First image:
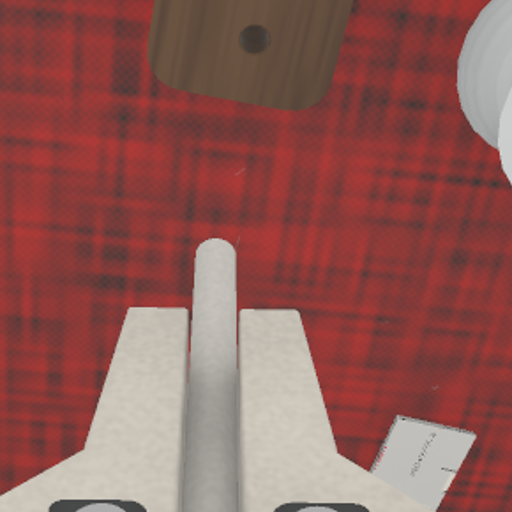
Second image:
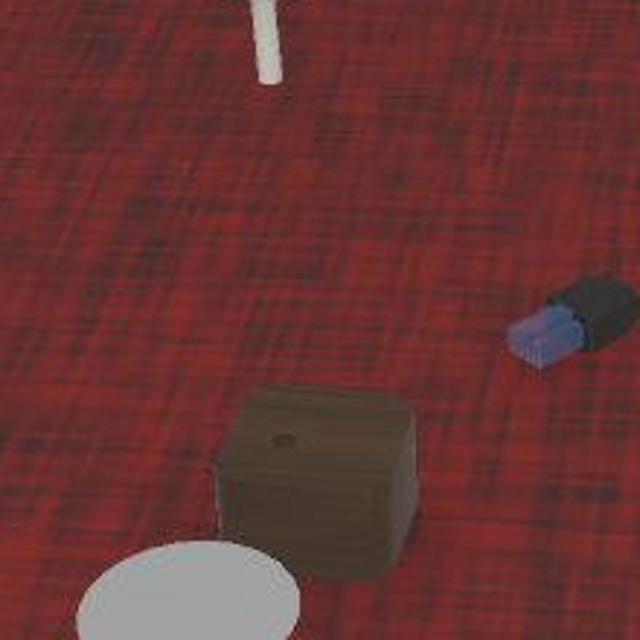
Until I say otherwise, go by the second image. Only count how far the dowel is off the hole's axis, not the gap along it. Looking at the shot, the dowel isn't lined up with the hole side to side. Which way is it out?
Right
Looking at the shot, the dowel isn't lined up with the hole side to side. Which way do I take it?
Left
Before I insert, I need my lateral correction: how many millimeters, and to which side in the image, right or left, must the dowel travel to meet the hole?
2 mm, left
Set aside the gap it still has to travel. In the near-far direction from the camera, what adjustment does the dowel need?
Move it nearer the camera.
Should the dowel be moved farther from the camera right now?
No
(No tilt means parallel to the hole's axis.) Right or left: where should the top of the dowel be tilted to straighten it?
right
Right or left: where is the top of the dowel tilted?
left
